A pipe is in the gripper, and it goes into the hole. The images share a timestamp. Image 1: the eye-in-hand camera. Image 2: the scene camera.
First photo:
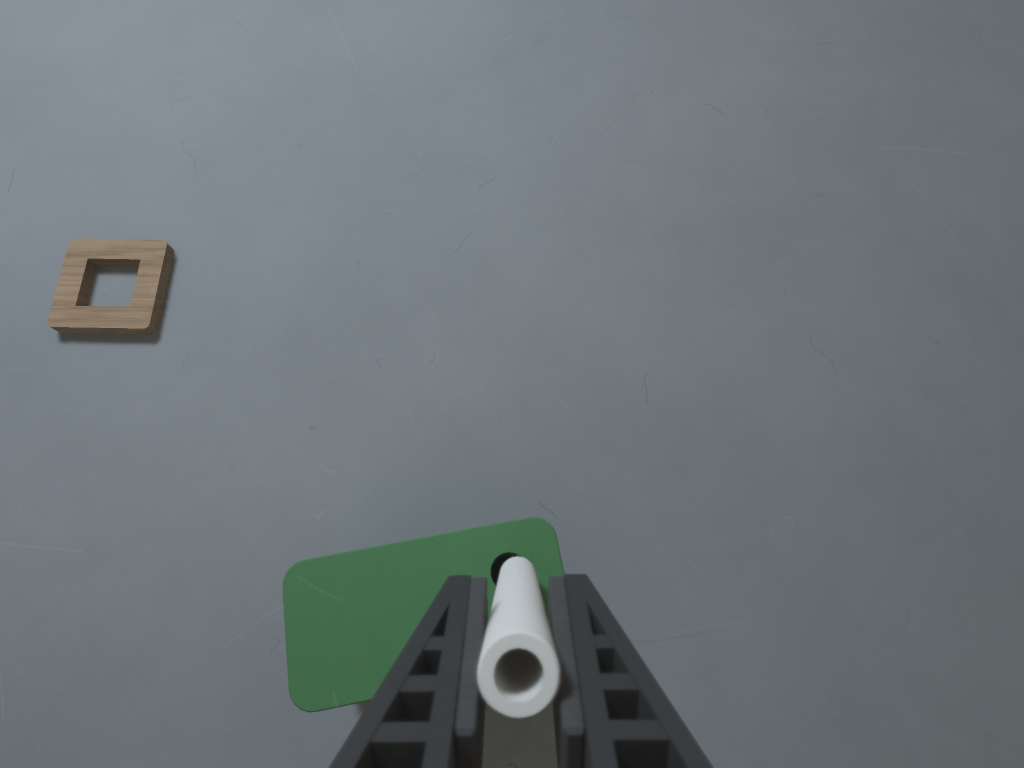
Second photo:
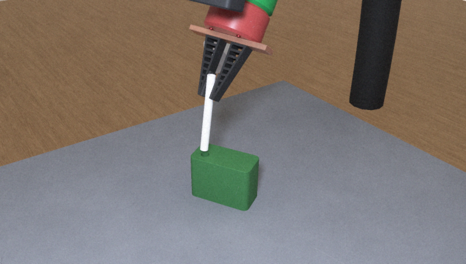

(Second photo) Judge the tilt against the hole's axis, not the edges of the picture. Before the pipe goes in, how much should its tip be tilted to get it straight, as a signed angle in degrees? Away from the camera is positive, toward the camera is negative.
+5°
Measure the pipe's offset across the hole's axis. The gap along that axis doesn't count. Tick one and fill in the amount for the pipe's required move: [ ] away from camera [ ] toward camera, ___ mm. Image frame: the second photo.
Toward camera, 2 mm
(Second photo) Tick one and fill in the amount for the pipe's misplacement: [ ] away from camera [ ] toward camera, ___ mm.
Away from camera, 2 mm
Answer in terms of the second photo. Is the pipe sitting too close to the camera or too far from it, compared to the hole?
Too far
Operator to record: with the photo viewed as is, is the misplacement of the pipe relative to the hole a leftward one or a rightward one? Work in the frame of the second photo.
Leftward
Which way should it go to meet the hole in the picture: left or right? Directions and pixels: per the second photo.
Right
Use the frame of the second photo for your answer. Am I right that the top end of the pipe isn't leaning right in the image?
No
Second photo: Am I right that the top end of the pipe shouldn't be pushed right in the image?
Yes
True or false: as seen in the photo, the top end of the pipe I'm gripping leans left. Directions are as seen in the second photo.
False
